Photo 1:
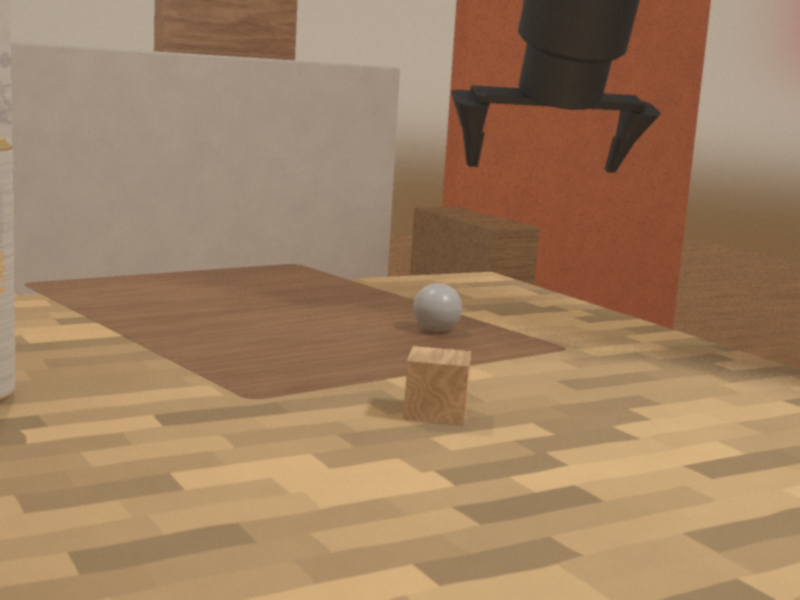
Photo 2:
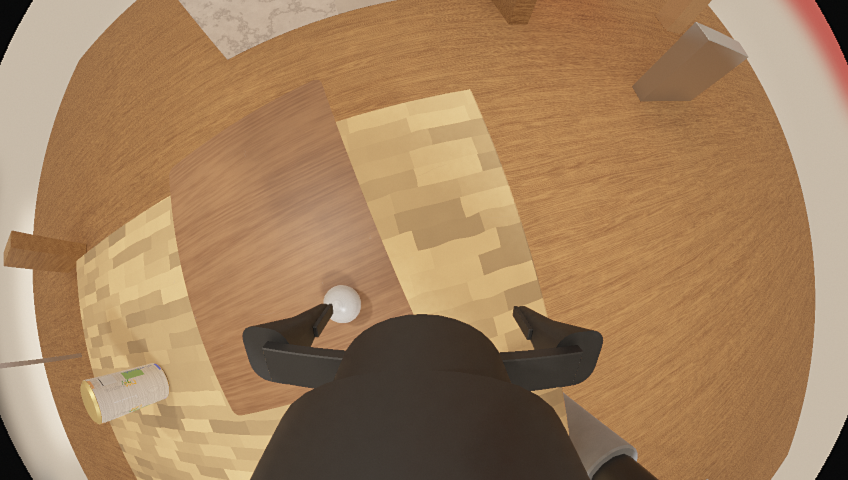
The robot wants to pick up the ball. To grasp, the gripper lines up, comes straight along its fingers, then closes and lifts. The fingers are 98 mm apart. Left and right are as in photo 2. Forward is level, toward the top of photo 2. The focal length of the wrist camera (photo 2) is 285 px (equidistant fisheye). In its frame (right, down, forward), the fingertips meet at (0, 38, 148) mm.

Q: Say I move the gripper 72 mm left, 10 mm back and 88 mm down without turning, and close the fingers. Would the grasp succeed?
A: No

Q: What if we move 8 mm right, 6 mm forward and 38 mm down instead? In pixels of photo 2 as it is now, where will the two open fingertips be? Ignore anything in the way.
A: (362, 294) and (507, 295)

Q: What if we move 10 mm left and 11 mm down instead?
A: (322, 305) and (490, 309)

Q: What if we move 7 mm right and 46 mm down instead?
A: (362, 301) and (502, 302)

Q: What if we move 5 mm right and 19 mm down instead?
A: (351, 305) and (511, 306)

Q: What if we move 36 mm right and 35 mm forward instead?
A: (397, 244) and (568, 245)

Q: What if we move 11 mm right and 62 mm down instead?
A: (372, 300) and (501, 300)

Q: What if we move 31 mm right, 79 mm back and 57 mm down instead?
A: (399, 400) and (523, 395)

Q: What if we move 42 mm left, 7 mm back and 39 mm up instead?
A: (228, 324) and (440, 342)
